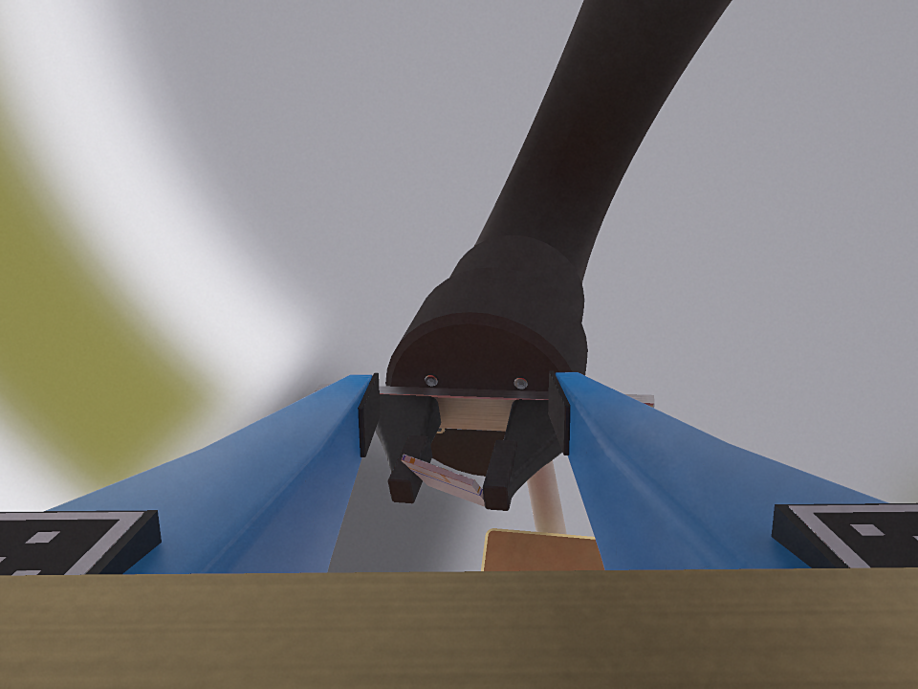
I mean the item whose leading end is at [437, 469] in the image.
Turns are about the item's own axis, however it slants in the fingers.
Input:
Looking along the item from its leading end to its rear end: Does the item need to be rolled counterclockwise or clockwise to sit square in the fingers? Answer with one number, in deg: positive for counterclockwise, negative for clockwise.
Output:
15

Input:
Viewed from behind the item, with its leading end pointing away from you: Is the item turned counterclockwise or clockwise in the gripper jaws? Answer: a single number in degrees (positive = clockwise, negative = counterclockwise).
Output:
-15

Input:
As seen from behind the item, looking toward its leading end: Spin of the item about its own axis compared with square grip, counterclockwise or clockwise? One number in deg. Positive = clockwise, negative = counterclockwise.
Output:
-15

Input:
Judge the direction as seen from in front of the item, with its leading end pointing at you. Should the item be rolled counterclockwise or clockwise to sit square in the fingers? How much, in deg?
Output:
15° counterclockwise
